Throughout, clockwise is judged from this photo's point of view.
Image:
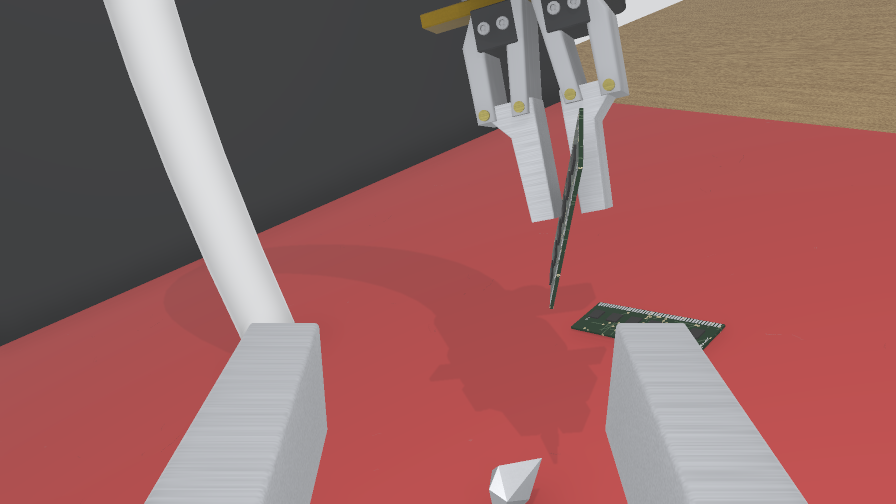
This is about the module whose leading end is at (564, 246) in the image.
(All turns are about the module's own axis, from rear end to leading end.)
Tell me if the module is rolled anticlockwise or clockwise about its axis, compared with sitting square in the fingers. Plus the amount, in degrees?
24 degrees clockwise
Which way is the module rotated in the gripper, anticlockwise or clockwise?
Clockwise
